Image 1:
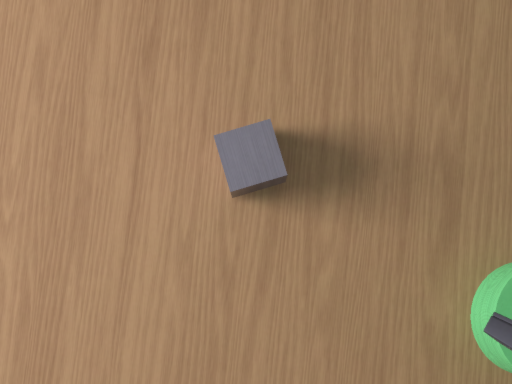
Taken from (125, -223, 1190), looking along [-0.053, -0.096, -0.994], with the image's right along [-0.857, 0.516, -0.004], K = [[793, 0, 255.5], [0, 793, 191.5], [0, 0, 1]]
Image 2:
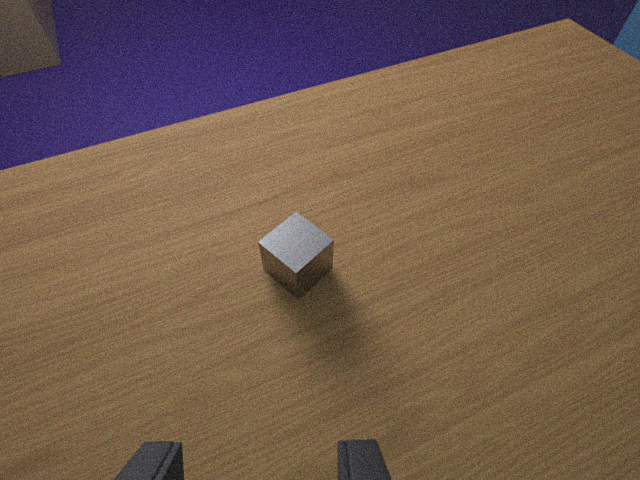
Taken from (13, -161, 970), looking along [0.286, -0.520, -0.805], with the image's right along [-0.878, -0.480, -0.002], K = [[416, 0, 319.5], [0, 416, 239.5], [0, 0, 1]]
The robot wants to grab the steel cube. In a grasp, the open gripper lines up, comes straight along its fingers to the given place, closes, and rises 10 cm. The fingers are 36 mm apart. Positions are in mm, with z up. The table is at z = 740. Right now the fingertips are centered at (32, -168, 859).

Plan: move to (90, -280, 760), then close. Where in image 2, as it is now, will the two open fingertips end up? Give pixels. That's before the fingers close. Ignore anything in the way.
(272, 259) and (332, 258)

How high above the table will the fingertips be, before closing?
20 mm

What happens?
A finger hits the steel cube on the way in.
